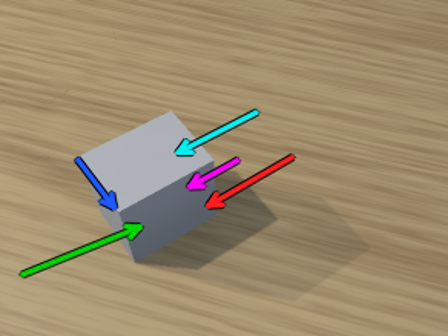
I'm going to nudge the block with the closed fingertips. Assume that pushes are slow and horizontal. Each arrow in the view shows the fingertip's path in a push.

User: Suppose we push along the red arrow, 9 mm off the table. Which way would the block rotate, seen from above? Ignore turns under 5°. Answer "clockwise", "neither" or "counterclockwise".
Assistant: clockwise
